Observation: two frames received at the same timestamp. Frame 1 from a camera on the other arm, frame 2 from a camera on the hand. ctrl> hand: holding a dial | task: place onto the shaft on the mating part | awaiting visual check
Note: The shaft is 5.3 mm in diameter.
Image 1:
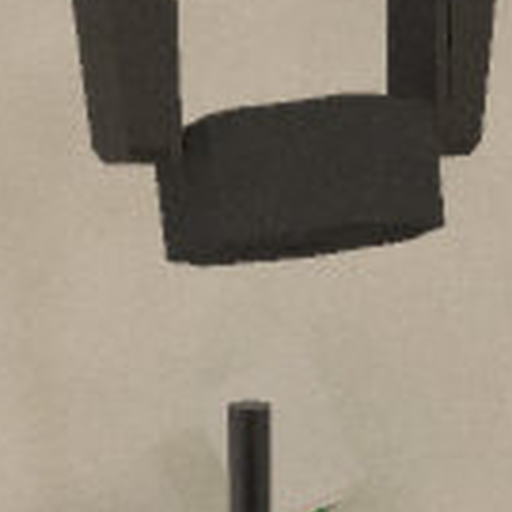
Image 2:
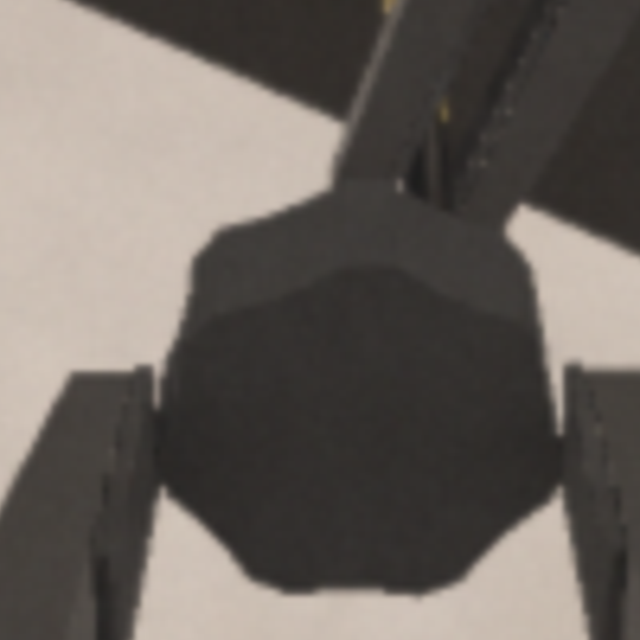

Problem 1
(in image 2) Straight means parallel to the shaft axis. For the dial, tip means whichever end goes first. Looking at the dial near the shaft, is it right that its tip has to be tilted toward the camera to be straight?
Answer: No
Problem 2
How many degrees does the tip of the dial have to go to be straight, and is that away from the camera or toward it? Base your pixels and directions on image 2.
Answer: 13°, away from the camera
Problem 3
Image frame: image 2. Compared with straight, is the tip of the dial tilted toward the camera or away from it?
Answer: The tip is tilted 13° toward the camera.
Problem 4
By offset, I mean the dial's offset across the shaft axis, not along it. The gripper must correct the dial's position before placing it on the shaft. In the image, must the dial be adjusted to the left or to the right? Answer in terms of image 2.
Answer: To the right
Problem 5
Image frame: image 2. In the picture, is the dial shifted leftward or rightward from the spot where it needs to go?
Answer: It's shifted leftward.
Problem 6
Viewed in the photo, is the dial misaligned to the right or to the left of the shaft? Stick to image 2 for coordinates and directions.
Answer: Left
